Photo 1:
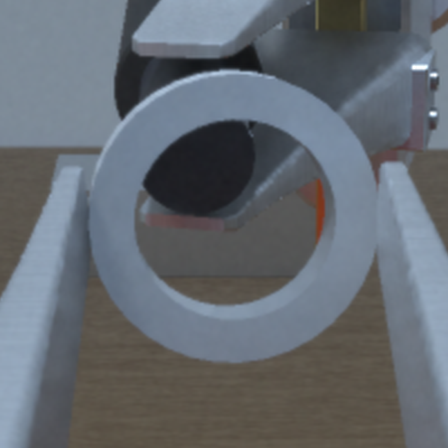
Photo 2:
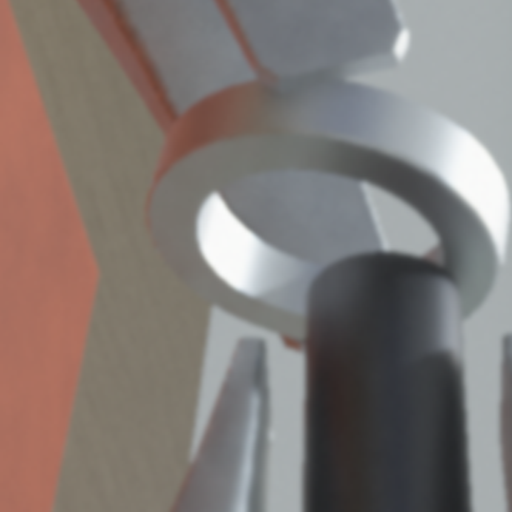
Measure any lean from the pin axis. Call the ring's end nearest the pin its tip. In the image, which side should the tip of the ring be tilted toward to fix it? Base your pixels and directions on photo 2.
Right
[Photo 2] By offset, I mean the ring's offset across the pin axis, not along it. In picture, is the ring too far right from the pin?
No
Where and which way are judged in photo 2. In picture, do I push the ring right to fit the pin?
Yes
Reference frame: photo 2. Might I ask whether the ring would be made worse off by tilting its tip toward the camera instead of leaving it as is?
No
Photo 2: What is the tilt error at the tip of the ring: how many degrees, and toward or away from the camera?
5° away from the camera
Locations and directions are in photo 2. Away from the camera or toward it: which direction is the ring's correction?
Away from the camera.
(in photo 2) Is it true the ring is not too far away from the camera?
Yes
